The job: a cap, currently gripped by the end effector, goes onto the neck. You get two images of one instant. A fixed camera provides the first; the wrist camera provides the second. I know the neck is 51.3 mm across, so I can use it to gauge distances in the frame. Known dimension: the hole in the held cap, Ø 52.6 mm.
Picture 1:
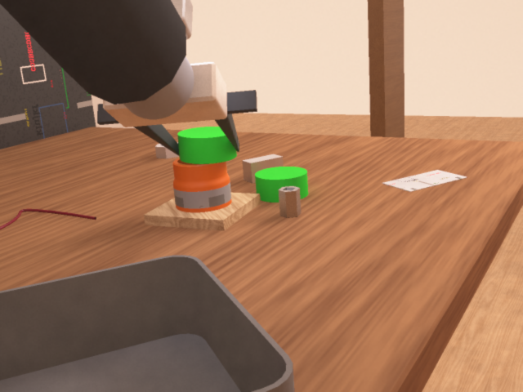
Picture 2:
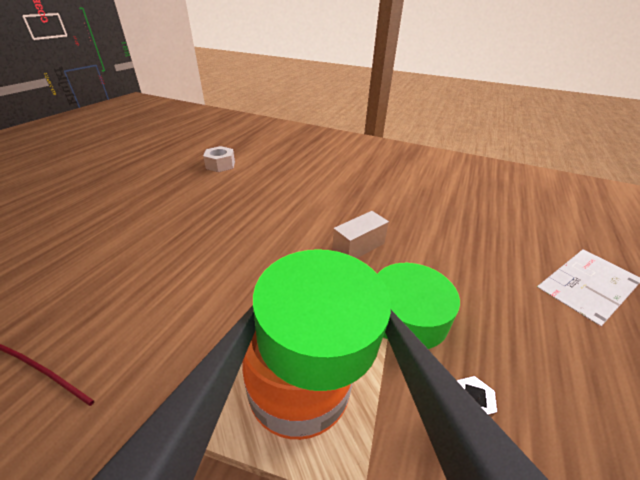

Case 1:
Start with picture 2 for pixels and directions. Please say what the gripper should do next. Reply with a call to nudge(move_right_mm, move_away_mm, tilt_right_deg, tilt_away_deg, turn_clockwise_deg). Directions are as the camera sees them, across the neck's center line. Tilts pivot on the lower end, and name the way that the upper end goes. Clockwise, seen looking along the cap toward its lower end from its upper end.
nudge(-9.1, -0.1, -2, 1, 0)
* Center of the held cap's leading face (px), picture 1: (208, 157)
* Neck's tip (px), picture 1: (199, 159)
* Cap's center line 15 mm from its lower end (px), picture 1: (207, 141)
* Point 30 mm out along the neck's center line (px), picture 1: (196, 128)
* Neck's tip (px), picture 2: (298, 333)
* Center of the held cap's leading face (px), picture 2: (318, 330)
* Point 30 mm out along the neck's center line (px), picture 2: (297, 287)
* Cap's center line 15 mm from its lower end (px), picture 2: (320, 309)
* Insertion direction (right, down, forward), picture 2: [-0.03, 0.78, 0.62]
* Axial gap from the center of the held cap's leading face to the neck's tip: 1.7 mm
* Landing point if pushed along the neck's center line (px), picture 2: (318, 333)
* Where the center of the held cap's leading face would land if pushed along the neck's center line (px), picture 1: (208, 158)

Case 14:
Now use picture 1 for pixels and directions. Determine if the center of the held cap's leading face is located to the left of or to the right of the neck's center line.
Right

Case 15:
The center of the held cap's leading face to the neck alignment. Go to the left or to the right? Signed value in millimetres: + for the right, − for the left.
-8.9
